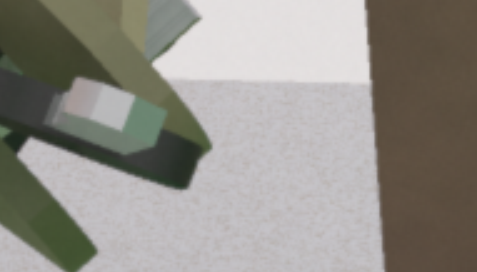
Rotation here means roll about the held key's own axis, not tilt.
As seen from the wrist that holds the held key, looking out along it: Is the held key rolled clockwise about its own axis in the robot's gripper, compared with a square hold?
Yes

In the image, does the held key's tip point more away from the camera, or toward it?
Toward

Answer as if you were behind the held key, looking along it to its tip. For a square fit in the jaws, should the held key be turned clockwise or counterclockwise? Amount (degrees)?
27 degrees counterclockwise

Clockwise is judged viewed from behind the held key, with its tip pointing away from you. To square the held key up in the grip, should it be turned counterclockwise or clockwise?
Counterclockwise
